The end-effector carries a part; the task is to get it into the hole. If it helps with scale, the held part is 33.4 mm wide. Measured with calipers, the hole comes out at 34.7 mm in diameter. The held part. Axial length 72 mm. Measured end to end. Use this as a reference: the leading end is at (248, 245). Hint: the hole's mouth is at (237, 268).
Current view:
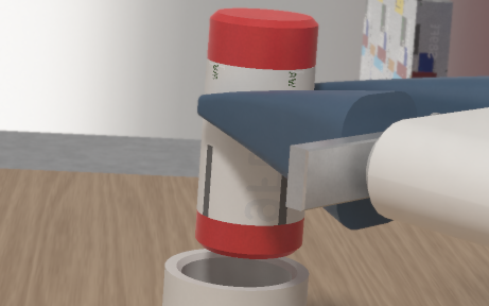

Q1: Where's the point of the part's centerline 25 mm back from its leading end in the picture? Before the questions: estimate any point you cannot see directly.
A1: (253, 166)
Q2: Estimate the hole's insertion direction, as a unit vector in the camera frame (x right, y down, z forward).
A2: [-0.07, 0.99, 0.10]
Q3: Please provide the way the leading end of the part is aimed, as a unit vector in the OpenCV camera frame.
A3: [-0.07, 0.99, 0.10]
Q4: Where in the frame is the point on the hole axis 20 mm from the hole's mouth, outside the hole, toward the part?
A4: (241, 205)
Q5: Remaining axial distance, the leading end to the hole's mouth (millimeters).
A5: 8 mm
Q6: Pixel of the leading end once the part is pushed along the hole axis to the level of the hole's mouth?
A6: (246, 270)
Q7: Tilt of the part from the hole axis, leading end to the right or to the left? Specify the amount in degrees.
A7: 0°
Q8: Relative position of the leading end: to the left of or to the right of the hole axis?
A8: Right
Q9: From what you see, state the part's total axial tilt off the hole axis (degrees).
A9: 0
